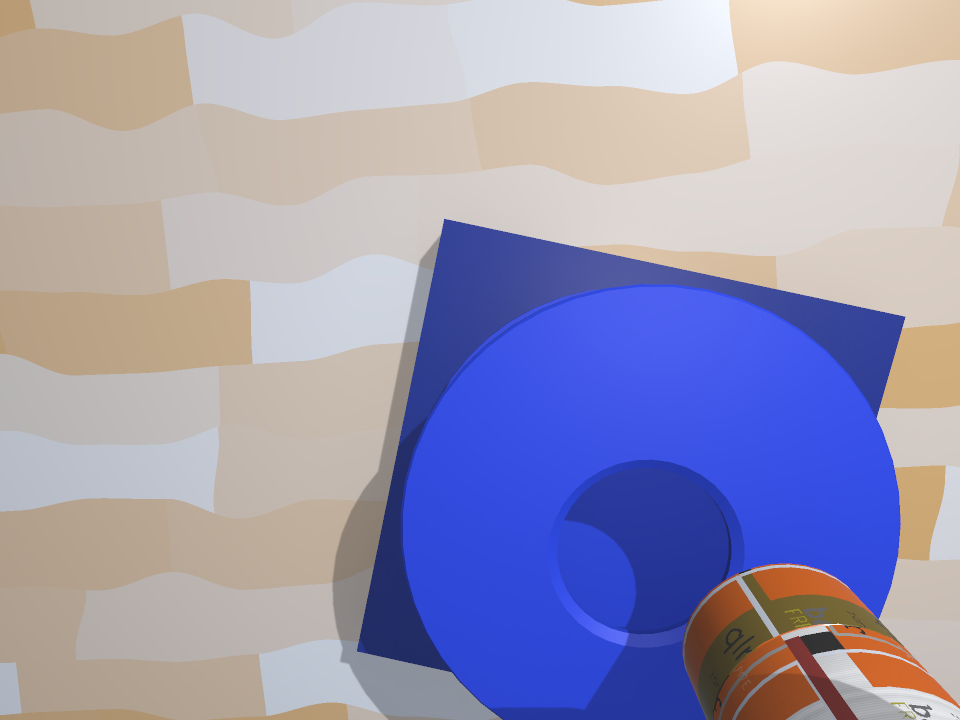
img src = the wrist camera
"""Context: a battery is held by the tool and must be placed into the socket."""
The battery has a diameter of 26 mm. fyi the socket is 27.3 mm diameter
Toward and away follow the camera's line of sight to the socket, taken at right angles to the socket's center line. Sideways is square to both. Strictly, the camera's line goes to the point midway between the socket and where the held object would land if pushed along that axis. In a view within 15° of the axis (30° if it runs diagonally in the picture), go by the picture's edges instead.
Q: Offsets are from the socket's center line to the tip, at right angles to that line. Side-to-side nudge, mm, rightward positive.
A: -8 mm
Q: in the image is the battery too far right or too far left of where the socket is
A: too far right
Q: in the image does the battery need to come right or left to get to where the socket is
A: left
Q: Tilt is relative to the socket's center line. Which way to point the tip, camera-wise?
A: Away from the camera.
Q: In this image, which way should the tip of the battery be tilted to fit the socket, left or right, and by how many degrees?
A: Left, 5 degrees
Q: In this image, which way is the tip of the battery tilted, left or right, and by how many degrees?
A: Right, 5 degrees
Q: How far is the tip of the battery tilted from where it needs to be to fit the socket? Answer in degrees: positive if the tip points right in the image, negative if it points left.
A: +5°
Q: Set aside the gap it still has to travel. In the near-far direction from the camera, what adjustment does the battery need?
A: Move it nearer the camera.
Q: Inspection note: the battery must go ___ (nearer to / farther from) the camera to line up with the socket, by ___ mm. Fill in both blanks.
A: Nearer to, 17 mm
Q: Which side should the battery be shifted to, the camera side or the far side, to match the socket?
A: The camera side, 17 mm.
